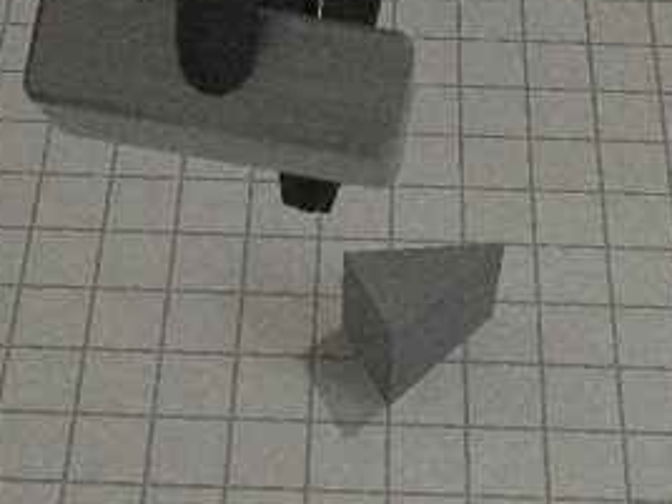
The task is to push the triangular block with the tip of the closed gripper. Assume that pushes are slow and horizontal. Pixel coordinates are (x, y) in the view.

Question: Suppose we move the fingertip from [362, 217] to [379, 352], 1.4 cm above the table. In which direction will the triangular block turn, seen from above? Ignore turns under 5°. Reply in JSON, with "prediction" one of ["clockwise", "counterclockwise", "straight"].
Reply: {"prediction": "counterclockwise"}
